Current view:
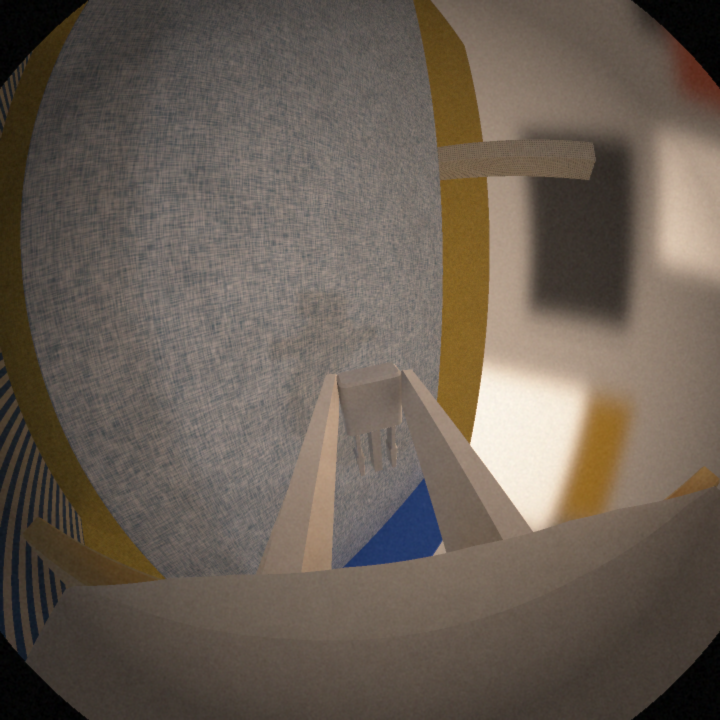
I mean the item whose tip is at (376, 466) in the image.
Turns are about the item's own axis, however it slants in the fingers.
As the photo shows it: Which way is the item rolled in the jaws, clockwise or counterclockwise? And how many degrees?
counterclockwise, 12.1°
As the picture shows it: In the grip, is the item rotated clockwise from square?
no
